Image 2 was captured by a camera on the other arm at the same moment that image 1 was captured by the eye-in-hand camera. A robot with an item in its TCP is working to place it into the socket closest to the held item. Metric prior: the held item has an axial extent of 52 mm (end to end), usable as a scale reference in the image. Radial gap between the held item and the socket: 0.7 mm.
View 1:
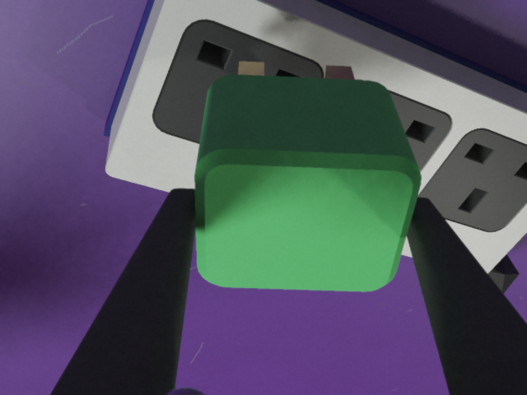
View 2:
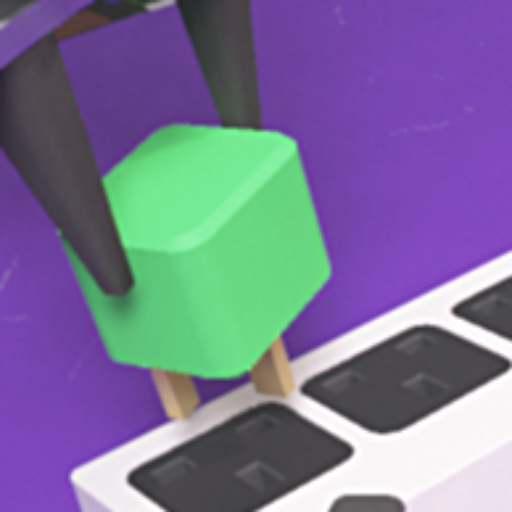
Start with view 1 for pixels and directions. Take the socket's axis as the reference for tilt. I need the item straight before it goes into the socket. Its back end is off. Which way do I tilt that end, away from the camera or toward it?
Away from the camera.
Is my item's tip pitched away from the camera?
Yes.
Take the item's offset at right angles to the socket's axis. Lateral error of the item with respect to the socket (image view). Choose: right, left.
Right
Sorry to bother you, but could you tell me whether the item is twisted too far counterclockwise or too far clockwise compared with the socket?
Counterclockwise
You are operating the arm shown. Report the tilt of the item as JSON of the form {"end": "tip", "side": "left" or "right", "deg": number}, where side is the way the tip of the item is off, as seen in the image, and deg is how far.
{"end": "tip", "side": "right", "deg": 7}
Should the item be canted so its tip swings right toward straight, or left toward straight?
Left
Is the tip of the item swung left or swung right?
It's swung right.
